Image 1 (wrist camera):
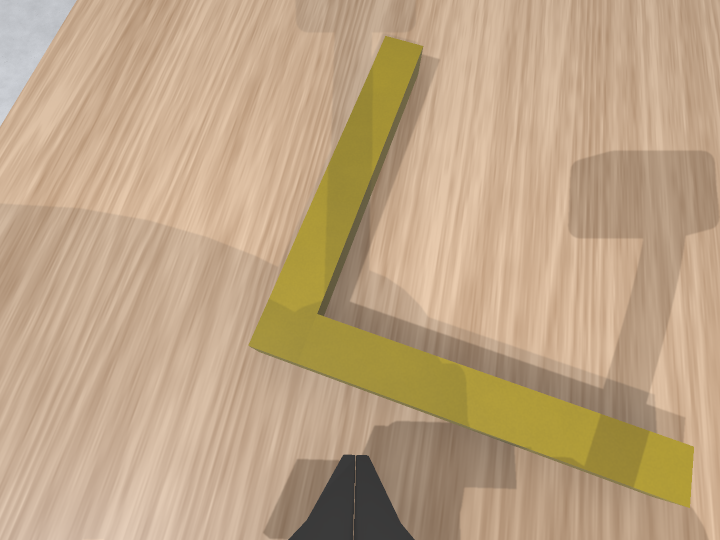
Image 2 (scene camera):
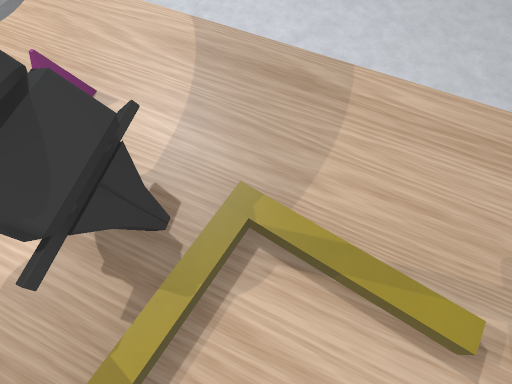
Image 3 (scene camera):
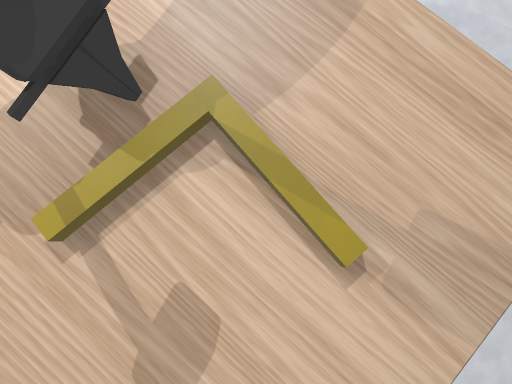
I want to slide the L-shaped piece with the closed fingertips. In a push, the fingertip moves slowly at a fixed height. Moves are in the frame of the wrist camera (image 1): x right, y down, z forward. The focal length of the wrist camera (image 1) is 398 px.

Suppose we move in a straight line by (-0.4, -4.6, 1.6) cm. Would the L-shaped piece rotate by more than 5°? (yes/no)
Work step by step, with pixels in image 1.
The push goes from (355, 469) to (345, 322).
In image 1, it goes mostly up.
The center of mass is at (404, 276).
The push's line passes left of the center of mass.
Pushing up, left of the center of mass, turns it clockwise.
Answer: yes

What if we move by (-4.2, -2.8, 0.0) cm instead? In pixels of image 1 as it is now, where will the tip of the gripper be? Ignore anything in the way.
(229, 384)

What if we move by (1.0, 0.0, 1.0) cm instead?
(383, 455)

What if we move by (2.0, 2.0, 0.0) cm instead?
(414, 529)
